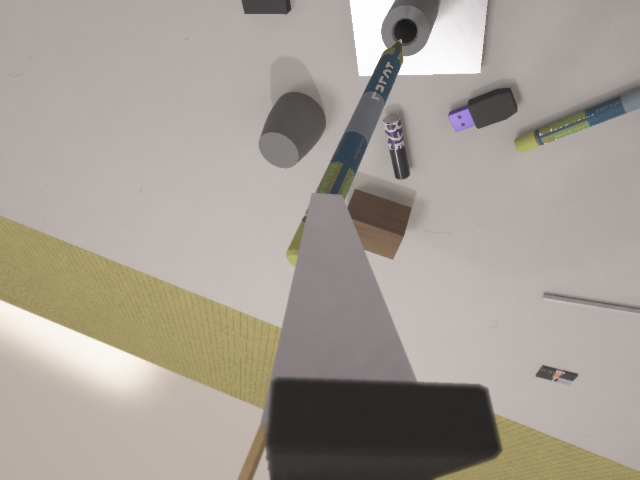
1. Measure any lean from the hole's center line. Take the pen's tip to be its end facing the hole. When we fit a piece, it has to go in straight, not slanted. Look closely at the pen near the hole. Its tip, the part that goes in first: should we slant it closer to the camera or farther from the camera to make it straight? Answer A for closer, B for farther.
B
